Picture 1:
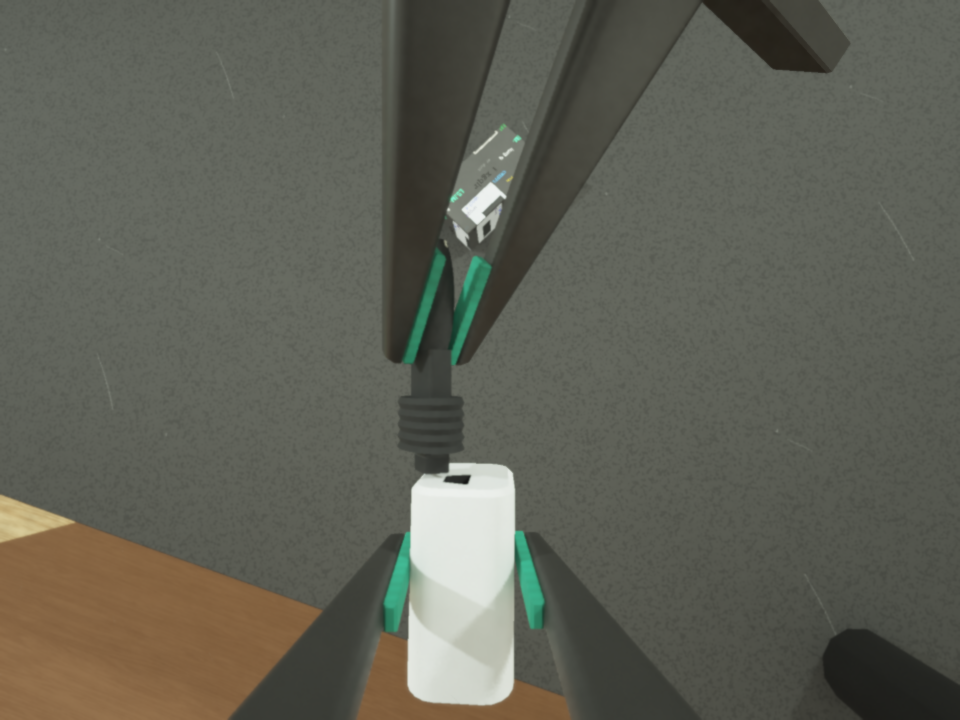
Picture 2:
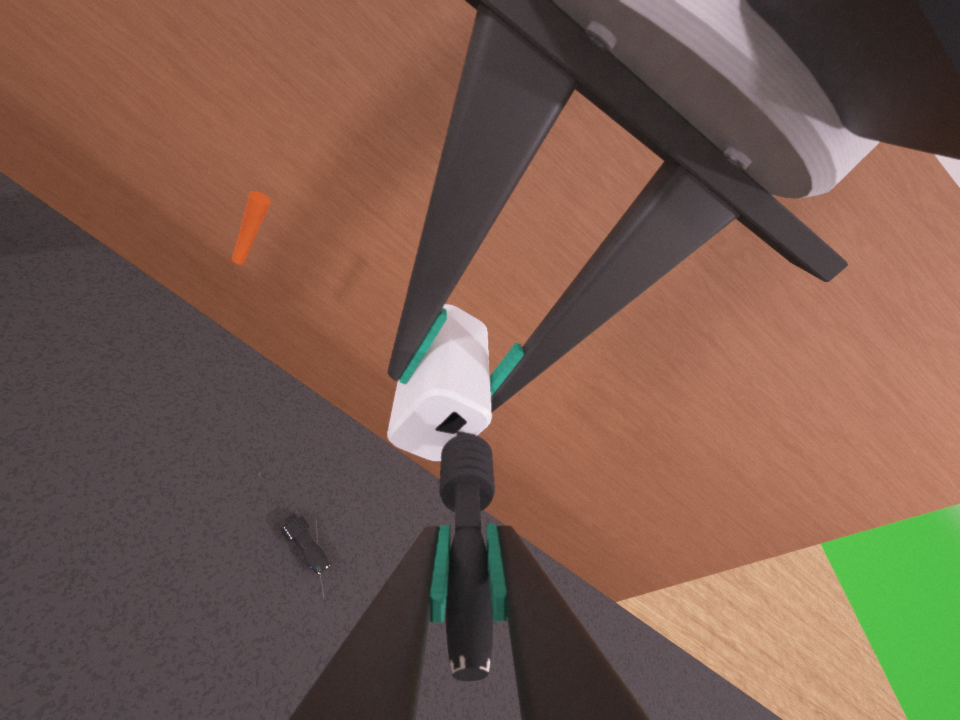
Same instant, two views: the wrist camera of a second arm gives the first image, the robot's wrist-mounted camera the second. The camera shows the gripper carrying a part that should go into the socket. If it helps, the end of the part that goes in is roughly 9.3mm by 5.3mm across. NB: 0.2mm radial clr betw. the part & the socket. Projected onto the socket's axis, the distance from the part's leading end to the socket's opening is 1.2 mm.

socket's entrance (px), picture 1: (457, 479)
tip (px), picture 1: (430, 470)
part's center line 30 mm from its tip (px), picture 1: (430, 336)
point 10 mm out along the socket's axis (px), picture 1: (457, 432)
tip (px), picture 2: (466, 441)
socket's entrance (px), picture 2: (452, 424)
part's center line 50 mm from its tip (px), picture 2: (470, 667)
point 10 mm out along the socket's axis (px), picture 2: (451, 456)
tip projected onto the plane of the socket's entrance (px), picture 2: (466, 437)
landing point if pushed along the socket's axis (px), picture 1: (430, 475)
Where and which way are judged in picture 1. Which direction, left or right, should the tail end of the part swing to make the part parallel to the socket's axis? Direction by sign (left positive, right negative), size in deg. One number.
-1
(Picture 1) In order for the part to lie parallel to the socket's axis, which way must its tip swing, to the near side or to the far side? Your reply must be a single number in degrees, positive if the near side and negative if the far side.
1
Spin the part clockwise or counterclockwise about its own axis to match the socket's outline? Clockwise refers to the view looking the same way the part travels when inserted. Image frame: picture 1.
clockwise
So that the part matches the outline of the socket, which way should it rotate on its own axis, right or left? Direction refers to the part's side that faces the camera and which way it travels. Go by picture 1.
left
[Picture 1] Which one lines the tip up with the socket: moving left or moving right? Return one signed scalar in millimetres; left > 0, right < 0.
-5.9
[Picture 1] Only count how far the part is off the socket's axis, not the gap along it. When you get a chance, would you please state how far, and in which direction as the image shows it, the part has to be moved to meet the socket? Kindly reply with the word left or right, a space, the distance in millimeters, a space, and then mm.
right 5.9 mm
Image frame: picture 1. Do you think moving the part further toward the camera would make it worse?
No
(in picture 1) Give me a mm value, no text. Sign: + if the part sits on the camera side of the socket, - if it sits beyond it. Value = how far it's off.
-3.4
